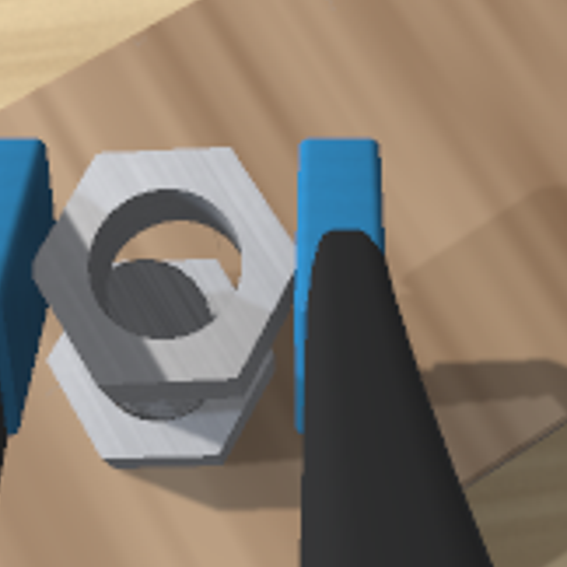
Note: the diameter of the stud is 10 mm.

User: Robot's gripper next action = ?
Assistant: Move the held hex nut 2.5 mm to the left and 2.3 mm toward the bottom of the picture. Then guide it straight on.
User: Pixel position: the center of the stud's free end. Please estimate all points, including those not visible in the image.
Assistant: (142, 323)
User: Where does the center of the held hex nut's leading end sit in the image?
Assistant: (177, 290)
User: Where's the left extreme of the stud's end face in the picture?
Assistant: (76, 322)
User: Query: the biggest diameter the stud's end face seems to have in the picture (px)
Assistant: 134
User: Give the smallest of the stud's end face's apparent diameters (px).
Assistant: 128
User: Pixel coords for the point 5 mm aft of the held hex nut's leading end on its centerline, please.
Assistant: (170, 274)
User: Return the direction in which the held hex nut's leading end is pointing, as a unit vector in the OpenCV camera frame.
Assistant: [0.01, 0.33, 0.94]
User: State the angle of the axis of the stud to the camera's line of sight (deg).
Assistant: 12
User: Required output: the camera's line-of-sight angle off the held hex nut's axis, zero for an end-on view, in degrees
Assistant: 14
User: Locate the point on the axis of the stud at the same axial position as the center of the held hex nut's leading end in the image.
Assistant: (141, 322)
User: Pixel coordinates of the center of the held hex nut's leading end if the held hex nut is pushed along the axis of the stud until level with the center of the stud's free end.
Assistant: (177, 291)
